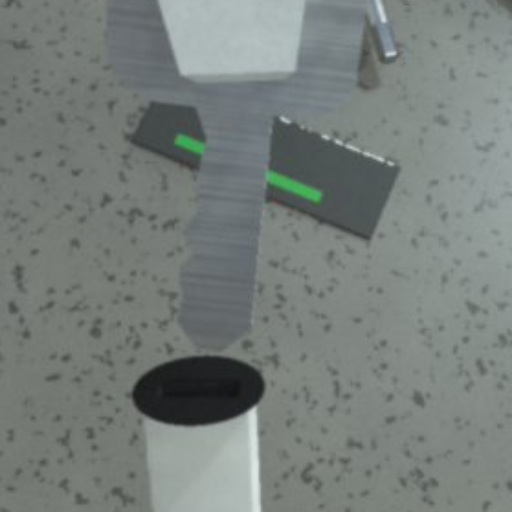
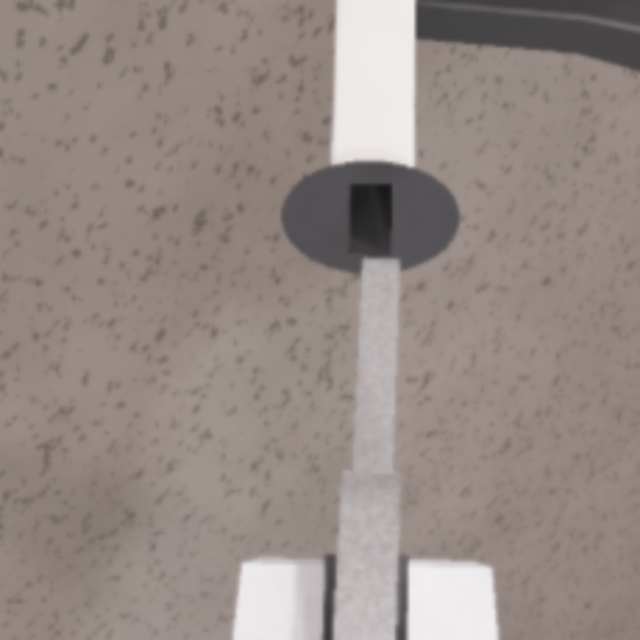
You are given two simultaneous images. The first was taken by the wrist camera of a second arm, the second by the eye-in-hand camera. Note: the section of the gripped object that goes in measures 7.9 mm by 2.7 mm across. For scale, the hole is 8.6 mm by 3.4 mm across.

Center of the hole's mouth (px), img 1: (199, 389)
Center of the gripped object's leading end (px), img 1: (210, 344)
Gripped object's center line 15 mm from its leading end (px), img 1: (221, 207)
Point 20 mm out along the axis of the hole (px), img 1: (186, 211)
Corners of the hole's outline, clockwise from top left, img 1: (160, 380), (241, 380), (238, 397), (155, 397)
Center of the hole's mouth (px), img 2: (370, 219)
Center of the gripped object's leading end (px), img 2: (381, 269)
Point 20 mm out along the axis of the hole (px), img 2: (364, 443)
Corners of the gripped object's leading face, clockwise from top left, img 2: (363, 257), (399, 258), (398, 281), (363, 280)
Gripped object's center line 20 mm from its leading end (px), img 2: (372, 483)
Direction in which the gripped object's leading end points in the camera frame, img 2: [0.05, -0.88, 0.48]
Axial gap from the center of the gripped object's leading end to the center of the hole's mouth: 5.8 mm
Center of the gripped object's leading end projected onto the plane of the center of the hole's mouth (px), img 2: (382, 206)
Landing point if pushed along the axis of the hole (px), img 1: (213, 393)
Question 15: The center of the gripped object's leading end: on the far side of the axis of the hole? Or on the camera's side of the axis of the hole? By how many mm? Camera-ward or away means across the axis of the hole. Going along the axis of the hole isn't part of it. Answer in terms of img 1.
1.2 mm to the camera's side
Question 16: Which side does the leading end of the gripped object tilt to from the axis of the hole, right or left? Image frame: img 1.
Left
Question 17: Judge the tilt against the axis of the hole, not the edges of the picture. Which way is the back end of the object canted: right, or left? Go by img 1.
It's canted right.
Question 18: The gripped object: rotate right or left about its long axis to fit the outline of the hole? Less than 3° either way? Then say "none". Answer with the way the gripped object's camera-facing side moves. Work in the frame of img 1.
none
